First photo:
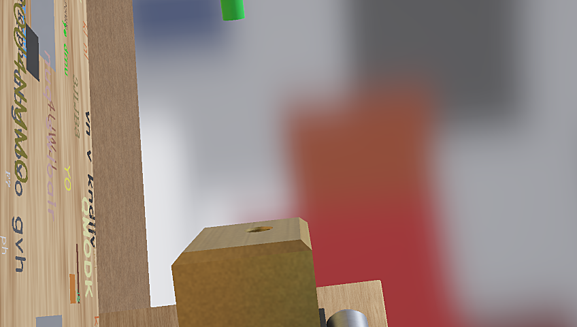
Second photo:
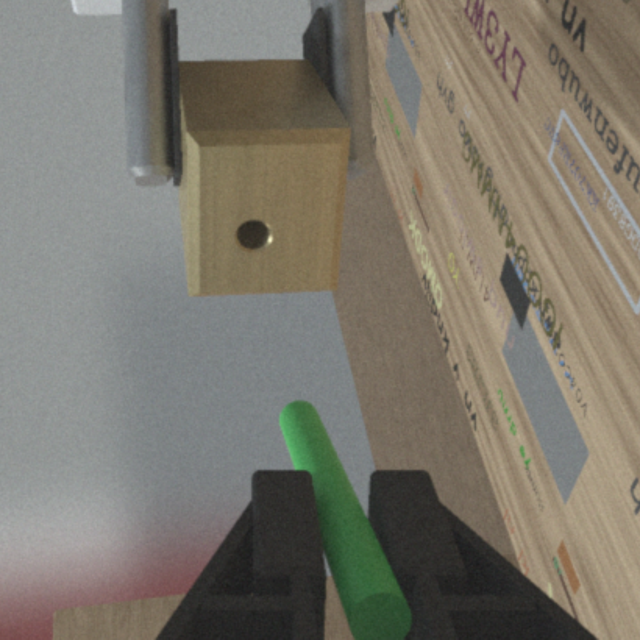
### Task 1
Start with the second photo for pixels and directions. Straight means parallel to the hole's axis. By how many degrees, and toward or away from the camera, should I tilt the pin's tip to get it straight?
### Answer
18 degrees, toward the camera.
